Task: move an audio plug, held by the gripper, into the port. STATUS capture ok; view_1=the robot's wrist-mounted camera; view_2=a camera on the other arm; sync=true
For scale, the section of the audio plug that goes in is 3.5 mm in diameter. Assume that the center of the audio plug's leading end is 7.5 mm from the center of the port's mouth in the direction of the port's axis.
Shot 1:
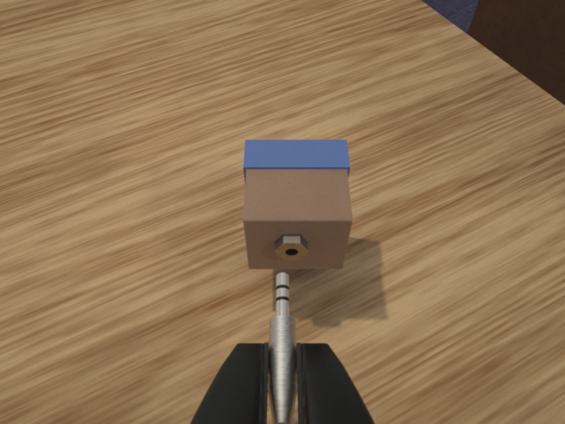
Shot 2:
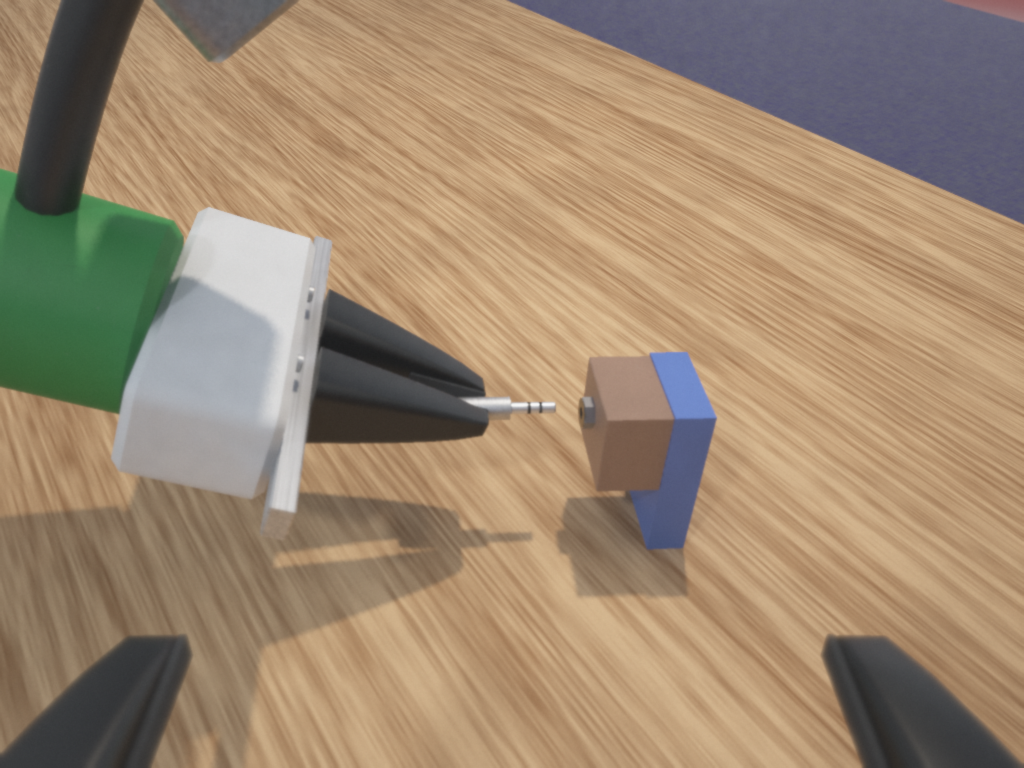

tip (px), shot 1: [282, 274]
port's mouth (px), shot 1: [291, 252]
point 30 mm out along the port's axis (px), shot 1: [293, 352]
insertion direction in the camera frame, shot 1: [0.00, -0.80, 0.60]
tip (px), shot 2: [555, 407]
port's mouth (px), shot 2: [581, 412]
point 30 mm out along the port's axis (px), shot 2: [481, 414]
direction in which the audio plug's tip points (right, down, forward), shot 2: [0.99, -0.02, 0.11]
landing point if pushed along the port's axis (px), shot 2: [579, 407]
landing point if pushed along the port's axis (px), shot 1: [282, 251]

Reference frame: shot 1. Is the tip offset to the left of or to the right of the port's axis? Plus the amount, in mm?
left, 2.7 mm
